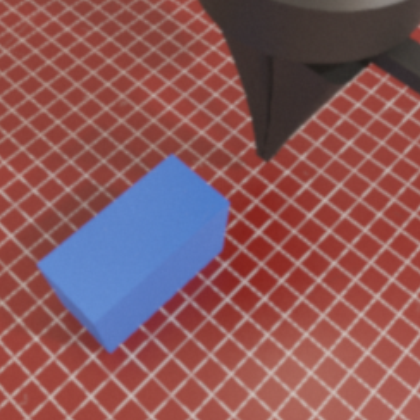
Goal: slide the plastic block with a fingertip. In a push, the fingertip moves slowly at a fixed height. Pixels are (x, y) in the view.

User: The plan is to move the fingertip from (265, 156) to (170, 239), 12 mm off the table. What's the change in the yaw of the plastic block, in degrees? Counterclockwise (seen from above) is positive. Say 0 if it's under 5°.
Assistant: 0
